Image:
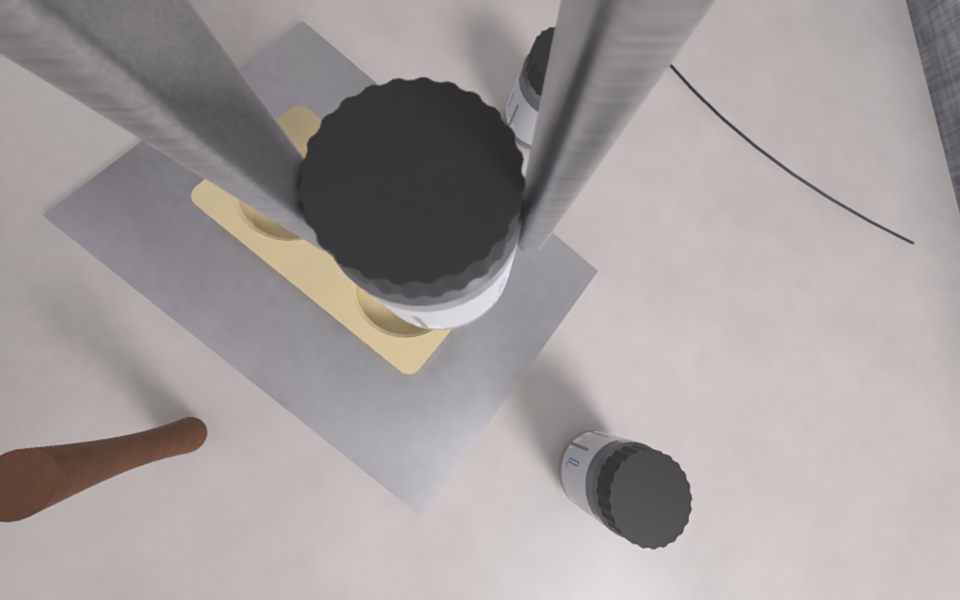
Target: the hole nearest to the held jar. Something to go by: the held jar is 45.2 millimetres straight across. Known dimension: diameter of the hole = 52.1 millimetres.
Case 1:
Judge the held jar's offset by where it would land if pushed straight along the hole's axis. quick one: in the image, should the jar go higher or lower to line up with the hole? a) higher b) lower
a

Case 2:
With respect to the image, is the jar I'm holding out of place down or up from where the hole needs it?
down

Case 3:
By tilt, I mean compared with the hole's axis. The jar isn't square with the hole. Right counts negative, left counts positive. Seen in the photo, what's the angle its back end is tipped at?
11.6°

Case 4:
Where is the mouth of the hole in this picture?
(406, 285)

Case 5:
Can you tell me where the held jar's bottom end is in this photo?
(441, 264)

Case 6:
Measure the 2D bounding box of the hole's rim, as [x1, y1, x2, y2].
[355, 239, 453, 333]

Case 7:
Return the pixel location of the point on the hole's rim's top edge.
(407, 239)

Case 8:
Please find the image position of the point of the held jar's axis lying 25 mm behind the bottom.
(432, 237)

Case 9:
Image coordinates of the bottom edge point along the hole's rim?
(404, 333)

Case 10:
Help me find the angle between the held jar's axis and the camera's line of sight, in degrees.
17.9°

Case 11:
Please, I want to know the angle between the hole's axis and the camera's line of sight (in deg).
12.8°

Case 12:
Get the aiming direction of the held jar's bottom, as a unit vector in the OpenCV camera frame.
[0.00, 0.20, 0.98]

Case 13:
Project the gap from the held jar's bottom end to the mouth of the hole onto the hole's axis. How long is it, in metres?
Hard to tell when looking along the axis: roughly 0.062 to 0.084 m. A side view would help.

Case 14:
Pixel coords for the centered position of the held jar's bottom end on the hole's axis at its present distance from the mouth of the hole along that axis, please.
(409, 232)

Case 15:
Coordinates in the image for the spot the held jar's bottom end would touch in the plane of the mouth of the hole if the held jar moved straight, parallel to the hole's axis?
(426, 305)
